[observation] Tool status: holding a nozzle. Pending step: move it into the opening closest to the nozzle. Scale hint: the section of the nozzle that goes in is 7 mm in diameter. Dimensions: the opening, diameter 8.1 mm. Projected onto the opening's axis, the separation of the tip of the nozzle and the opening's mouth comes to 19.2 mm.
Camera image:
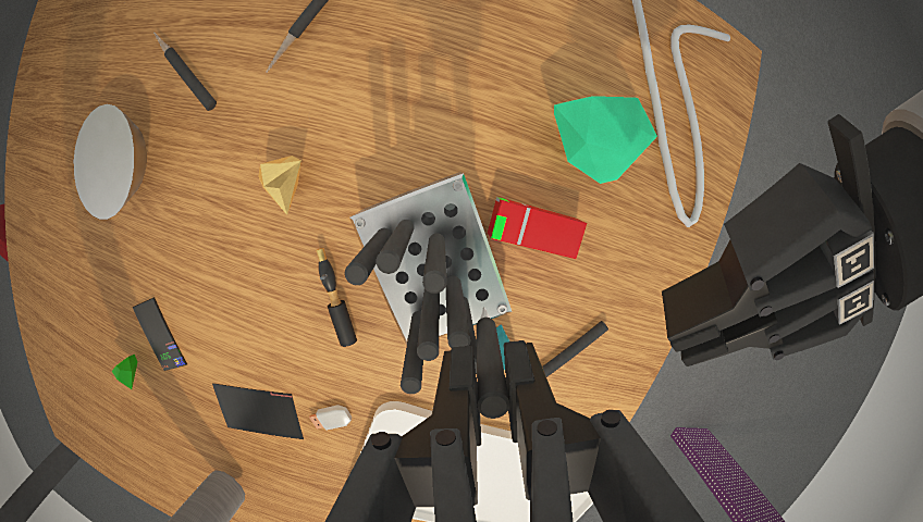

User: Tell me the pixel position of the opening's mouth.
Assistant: (482, 294)
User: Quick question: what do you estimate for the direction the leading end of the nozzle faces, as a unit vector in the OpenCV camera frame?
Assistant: [0.03, -0.14, 0.99]
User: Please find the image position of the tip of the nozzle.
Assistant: (484, 308)
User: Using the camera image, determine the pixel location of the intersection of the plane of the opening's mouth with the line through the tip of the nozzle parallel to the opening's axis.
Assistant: (480, 296)
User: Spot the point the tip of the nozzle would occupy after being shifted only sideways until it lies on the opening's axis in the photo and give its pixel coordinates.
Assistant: (485, 307)
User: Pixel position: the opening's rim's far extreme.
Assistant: (483, 300)
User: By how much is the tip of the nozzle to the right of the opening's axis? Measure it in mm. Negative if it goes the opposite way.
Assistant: -1
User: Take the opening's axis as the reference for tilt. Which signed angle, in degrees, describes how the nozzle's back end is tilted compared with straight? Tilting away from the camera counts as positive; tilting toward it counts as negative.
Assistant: -8°
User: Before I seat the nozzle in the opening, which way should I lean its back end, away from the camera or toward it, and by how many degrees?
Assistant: Away from the camera, by 8 degrees.
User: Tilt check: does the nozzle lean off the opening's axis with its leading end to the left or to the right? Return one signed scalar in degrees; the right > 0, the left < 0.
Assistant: 3
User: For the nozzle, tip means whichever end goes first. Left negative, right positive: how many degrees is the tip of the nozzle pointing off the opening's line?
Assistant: 3°
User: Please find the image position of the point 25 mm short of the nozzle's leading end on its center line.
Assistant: (485, 321)
